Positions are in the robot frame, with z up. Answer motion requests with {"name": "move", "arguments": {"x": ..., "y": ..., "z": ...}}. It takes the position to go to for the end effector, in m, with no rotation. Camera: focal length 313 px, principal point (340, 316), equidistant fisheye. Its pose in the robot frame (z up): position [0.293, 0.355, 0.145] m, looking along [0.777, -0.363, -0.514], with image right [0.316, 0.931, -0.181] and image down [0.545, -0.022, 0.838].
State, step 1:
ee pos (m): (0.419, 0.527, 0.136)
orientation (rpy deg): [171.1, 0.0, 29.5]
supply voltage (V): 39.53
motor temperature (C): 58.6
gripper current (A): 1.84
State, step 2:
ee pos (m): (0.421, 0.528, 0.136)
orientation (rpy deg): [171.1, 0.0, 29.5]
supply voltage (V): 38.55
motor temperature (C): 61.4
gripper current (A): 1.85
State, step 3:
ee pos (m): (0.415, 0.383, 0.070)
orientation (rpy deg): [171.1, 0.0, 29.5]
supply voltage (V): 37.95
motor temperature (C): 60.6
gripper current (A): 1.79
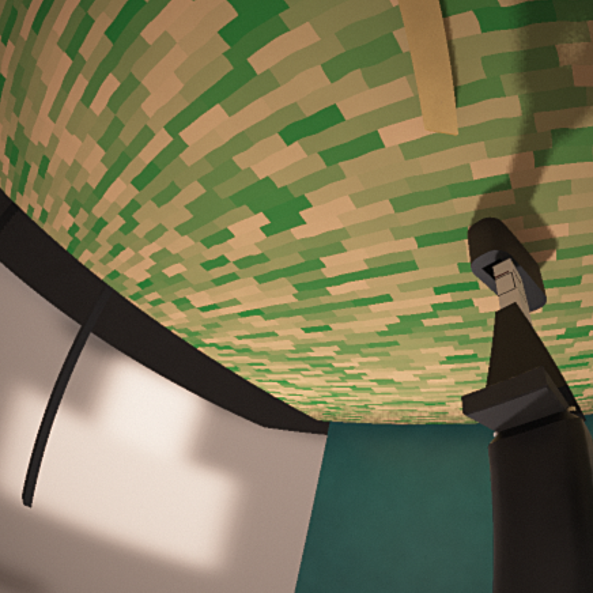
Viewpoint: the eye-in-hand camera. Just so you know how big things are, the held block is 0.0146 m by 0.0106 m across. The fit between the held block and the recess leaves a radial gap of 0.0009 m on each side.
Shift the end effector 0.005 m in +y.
{"name": "move", "arguments": {"x": 0.415, "y": 0.388, "z": 0.070}}

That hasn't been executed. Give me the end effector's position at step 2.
(0.421, 0.528, 0.136)

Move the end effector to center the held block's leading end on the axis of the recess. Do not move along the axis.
{"name": "move", "arguments": {"x": 0.419, "y": 0.379, "z": 0.070}}

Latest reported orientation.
[171.1, 0.0, 29.5]
